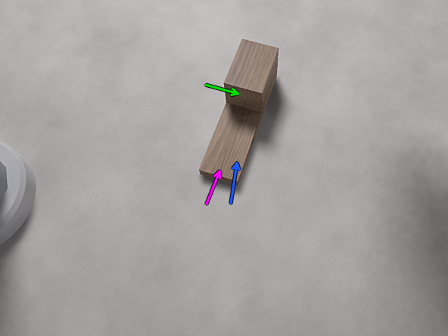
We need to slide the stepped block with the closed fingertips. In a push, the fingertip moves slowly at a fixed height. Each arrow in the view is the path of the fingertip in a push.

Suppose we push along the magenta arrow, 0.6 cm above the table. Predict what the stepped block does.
It slides along with almost no turn.

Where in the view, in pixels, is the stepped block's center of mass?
(247, 94)

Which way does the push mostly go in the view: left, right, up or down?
up

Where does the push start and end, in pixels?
From (206, 203) to (219, 171)
